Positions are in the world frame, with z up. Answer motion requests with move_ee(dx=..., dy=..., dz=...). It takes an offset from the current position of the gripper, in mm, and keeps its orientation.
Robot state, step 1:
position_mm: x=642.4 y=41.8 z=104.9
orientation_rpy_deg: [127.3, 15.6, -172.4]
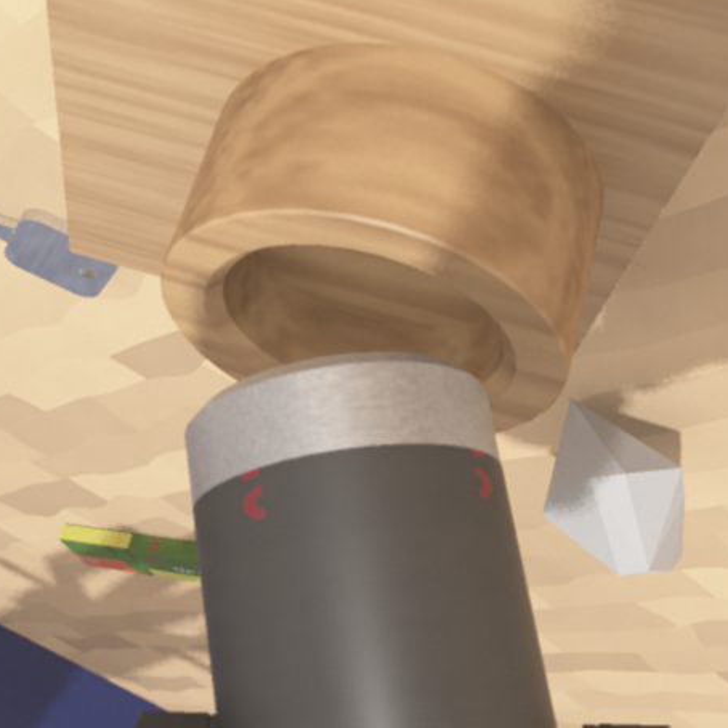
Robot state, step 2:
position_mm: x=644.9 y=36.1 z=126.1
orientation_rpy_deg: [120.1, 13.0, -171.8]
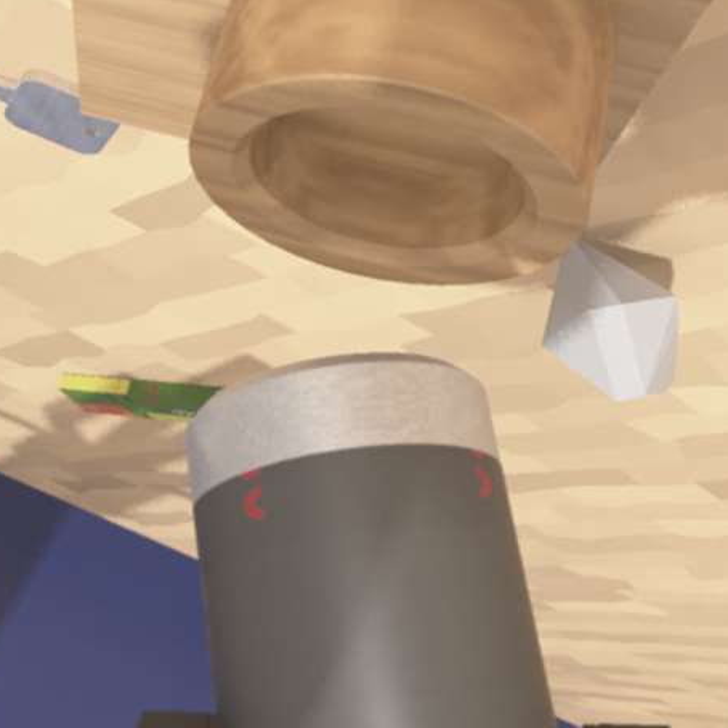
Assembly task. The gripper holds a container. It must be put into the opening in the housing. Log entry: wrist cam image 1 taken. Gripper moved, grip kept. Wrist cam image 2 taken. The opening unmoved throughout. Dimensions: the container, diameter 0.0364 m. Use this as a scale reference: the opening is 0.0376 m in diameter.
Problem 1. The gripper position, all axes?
x=644.9 y=36.1 z=126.1

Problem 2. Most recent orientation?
[120.1, 13.0, -171.8]
